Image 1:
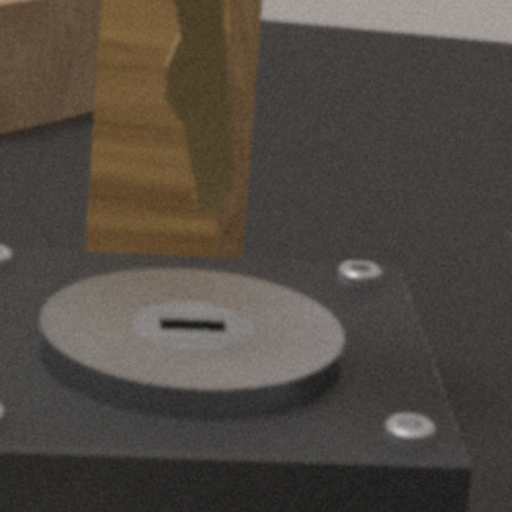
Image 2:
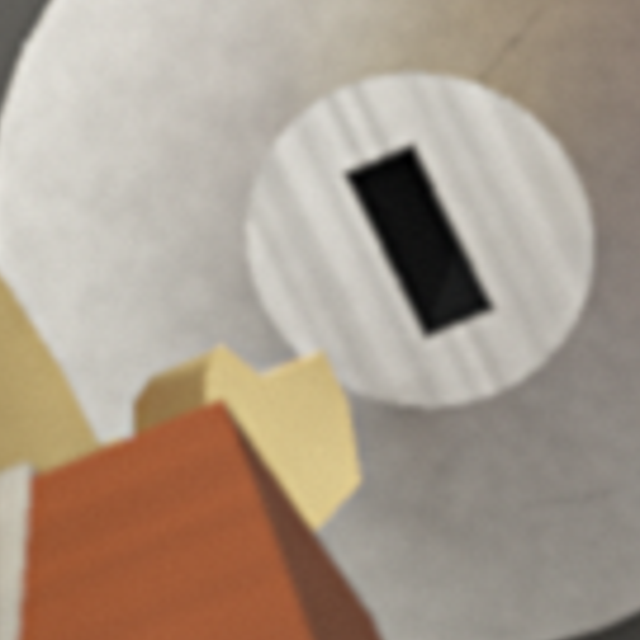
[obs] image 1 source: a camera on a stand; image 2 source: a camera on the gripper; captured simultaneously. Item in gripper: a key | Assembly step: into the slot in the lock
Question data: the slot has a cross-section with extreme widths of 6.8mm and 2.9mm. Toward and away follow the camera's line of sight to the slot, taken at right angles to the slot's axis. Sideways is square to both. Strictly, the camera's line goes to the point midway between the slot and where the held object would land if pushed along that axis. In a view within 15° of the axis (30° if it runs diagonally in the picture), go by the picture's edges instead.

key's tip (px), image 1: (205,208)
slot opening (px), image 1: (192,325)
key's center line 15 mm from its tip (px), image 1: (194,65)
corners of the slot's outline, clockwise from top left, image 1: (159,318), (224,321), (226,332), (160,329)
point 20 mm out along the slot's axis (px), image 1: (207,142)
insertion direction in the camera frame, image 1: [-0.09, 0.96, 0.25]
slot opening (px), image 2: (419,240)
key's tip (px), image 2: (301,389)
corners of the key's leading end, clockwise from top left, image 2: (255,376), (323,348), (347,402), (279,430)
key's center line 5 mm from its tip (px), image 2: (273,415)
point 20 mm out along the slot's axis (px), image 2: (348,416)
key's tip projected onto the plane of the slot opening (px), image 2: (354,270)
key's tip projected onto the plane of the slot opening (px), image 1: (195,335)
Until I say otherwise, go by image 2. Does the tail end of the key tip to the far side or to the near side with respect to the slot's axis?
near side
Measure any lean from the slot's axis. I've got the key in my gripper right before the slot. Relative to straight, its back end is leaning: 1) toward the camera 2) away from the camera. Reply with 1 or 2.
1
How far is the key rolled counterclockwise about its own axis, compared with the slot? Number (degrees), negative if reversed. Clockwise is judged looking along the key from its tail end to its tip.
0
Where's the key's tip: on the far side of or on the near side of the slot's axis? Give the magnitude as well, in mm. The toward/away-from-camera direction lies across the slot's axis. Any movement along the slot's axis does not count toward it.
2.0 mm to the far side
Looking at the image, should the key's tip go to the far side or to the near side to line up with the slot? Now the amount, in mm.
2.0 mm to the near side
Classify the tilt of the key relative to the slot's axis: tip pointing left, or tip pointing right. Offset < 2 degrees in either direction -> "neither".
right
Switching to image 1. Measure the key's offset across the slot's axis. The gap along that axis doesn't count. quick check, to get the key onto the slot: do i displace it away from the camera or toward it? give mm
away from the camera, 2.6 mm
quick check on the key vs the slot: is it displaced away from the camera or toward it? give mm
toward the camera, 2.6 mm
